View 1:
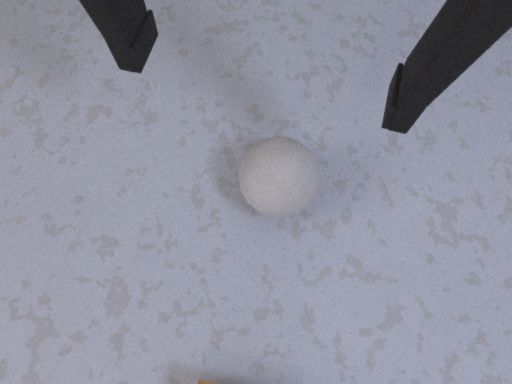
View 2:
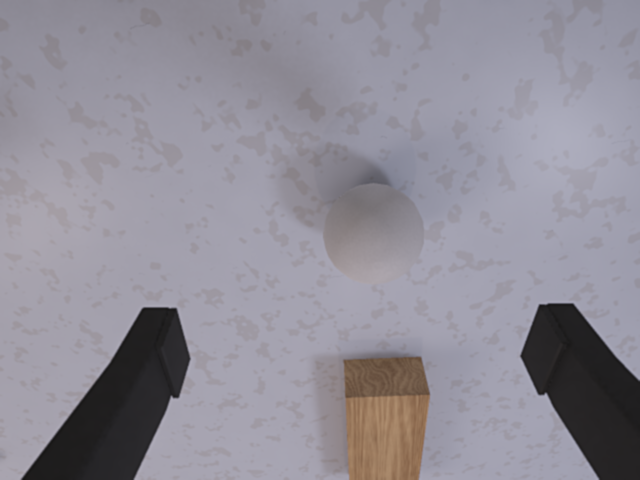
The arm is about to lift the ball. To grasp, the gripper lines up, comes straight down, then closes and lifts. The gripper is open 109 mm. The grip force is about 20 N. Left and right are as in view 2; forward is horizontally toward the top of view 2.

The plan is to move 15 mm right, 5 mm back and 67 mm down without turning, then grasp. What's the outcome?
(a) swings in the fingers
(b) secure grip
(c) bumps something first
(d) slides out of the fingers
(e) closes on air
b

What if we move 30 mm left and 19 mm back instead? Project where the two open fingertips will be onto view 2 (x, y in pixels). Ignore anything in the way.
[107, 373] and [425, 370]

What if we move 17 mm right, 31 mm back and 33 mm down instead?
[256, 327] and [518, 324]
